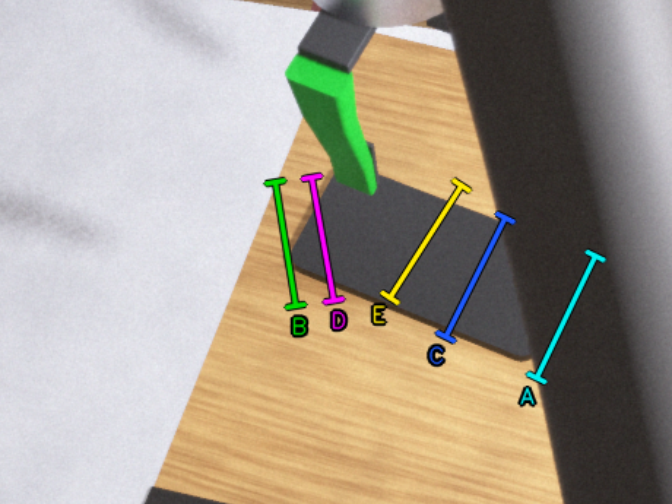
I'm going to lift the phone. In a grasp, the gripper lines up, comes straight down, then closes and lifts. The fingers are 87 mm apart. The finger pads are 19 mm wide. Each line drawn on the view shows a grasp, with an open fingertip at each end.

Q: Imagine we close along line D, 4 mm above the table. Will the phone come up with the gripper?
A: No.
